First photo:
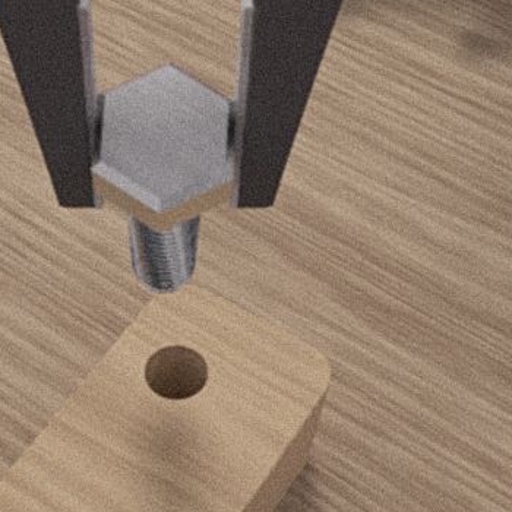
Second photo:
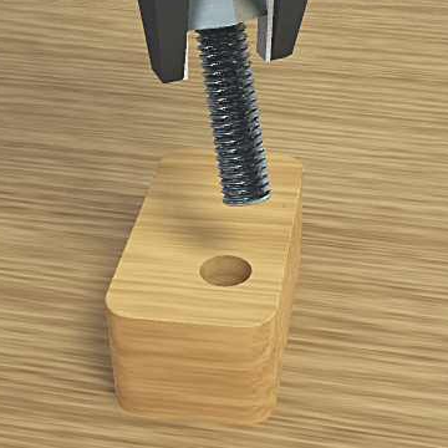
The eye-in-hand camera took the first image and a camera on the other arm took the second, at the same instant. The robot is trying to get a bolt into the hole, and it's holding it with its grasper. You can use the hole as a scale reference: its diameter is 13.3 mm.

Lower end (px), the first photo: (163, 263)
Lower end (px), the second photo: (247, 199)

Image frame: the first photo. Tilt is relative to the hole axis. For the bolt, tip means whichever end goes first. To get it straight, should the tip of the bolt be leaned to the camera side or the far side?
Lean it 19.0° to the camera side.

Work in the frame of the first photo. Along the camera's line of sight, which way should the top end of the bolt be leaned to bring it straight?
Away from the camera
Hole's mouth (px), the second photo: (225, 270)
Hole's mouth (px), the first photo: (176, 372)
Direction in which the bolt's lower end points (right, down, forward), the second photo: [0.15, 0.92, 0.36]

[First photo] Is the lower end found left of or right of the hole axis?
Left

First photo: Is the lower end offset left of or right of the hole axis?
Left
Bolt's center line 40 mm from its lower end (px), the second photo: (219, 23)

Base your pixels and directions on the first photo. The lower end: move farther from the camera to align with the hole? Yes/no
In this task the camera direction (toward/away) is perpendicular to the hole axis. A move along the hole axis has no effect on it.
No
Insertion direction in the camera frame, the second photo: [0.01, 0.78, 0.62]
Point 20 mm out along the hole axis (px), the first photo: (177, 313)
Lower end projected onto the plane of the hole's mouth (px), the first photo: (163, 341)
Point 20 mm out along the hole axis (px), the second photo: (224, 203)
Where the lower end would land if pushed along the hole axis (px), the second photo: (248, 284)
